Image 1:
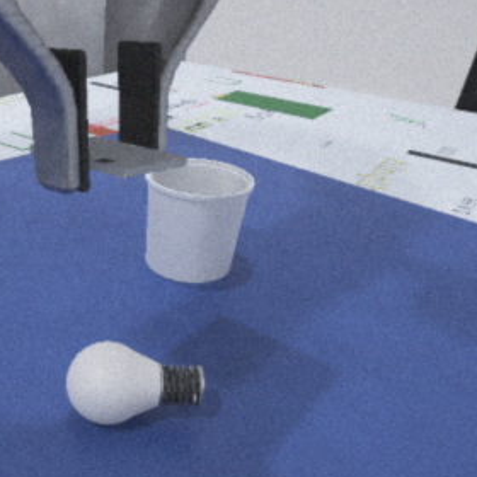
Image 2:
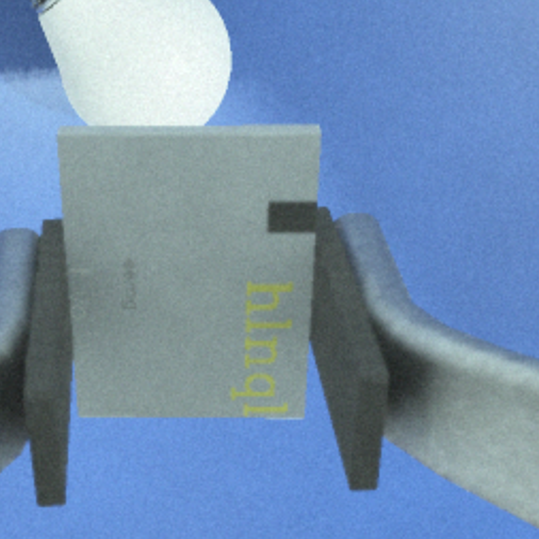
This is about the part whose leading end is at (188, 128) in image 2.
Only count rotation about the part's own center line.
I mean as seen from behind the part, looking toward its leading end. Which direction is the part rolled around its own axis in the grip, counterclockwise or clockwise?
Counterclockwise

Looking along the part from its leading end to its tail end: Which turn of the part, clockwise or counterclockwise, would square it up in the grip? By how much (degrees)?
Counterclockwise, 4°
